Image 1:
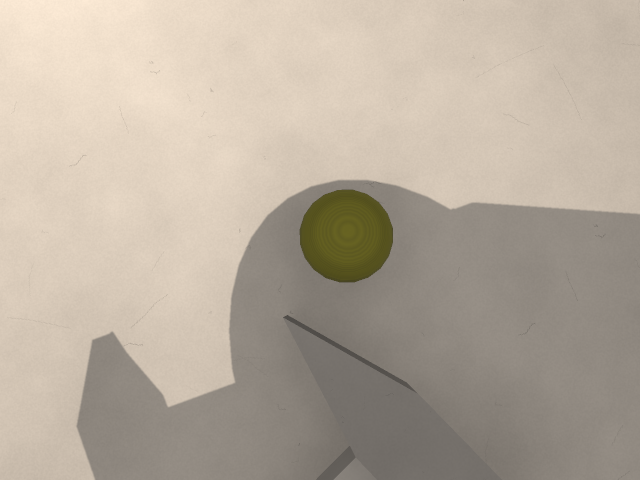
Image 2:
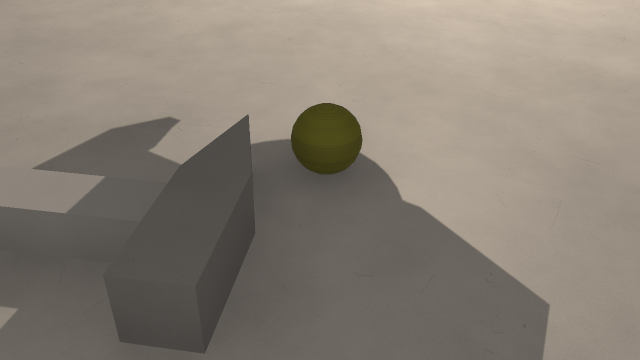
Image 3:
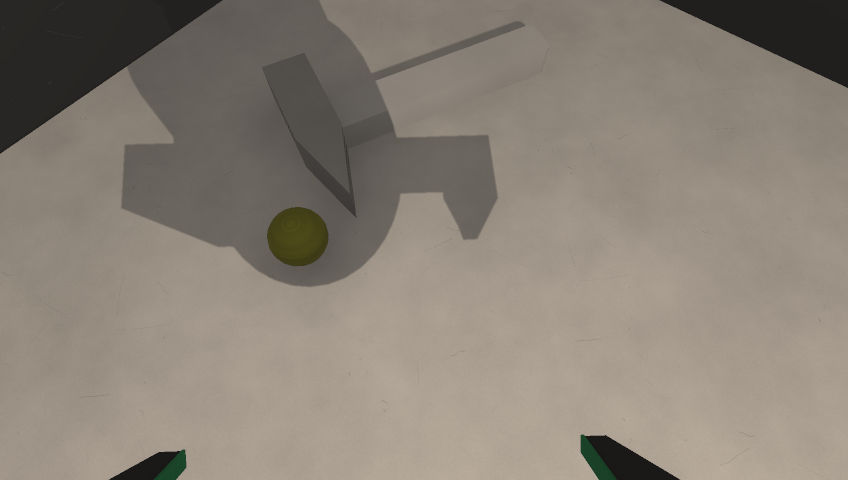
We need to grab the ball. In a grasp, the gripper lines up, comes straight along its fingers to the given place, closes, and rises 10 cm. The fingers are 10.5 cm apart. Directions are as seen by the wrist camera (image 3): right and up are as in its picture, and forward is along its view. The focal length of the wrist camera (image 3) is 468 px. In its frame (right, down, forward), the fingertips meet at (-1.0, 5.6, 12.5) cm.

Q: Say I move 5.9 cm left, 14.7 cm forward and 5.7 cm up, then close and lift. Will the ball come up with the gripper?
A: Yes.
